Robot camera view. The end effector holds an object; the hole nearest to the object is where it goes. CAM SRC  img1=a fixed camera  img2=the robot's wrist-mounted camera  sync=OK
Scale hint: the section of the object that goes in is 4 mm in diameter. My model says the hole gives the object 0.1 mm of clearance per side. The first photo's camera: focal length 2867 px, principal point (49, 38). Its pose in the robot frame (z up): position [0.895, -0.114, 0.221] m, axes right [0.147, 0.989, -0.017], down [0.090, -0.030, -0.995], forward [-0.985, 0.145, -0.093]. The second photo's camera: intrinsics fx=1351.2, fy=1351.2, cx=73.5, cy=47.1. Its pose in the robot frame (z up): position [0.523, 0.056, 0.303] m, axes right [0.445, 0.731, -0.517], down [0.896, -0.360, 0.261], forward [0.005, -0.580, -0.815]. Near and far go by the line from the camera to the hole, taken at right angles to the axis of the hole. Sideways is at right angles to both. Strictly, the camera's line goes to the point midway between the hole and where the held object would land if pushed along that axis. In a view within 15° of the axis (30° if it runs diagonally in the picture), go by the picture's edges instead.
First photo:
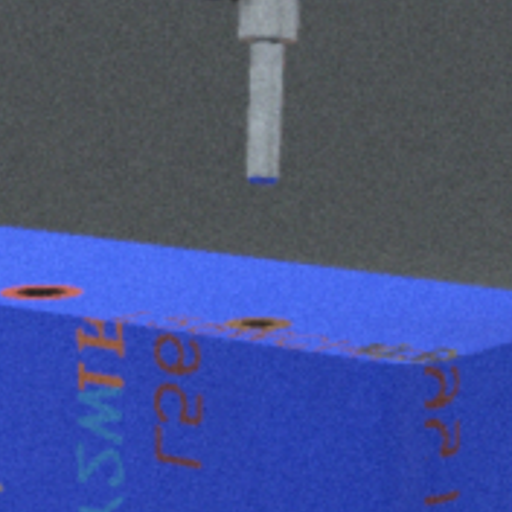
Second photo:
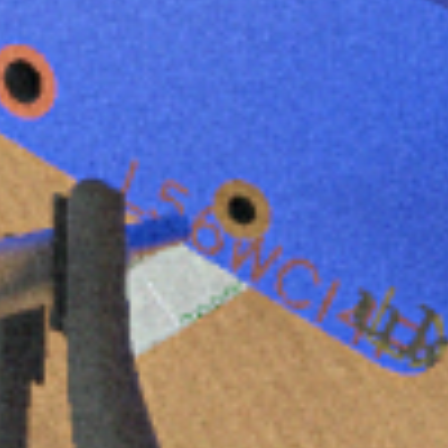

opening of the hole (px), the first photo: (258, 324)
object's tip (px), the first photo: (262, 183)
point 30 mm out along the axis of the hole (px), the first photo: (255, 83)
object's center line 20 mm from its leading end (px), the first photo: (268, 24)
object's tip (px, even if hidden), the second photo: (178, 227)
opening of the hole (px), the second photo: (241, 210)
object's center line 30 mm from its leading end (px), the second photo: (42, 266)
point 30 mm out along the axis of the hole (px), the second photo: (131, 305)
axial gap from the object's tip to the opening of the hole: 17 mm
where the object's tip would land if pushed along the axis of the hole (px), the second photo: (238, 179)
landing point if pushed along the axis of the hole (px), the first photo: (263, 317)

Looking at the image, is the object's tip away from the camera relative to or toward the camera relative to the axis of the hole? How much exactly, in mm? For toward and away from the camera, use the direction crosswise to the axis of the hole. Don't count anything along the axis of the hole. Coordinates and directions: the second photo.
toward, 3 mm

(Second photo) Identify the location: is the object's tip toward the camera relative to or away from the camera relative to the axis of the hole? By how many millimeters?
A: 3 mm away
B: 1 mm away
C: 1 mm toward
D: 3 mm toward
D

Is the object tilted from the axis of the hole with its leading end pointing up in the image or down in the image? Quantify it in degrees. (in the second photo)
down, 11 degrees

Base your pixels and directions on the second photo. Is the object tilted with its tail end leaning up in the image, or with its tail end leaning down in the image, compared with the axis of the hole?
up

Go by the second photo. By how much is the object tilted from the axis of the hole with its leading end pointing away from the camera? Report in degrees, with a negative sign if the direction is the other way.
9

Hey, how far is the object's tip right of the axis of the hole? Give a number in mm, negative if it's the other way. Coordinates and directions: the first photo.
1
